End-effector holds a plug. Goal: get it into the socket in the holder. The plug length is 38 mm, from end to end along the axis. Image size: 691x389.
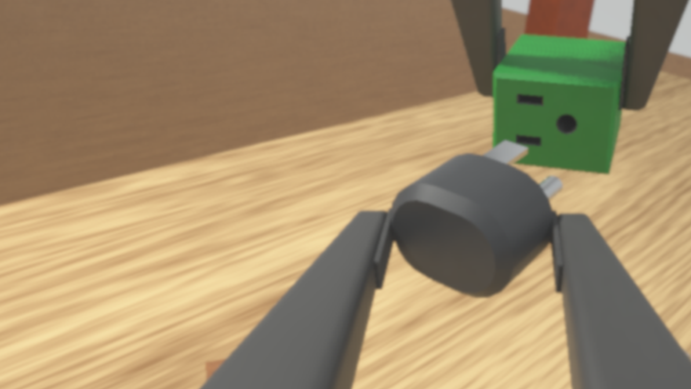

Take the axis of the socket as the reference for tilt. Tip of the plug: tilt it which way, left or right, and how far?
17° to the left
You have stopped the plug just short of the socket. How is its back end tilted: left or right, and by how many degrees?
Left, 17°
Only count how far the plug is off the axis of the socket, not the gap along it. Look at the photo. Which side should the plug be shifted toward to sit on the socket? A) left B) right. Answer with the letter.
A
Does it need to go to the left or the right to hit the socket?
left
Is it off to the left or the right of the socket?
right
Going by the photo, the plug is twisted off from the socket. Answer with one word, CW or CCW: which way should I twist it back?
CCW
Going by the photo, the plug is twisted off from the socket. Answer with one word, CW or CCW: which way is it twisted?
CW
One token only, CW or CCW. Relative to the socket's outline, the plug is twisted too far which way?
CW
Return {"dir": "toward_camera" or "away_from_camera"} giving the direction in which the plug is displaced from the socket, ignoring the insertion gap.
{"dir": "toward_camera"}
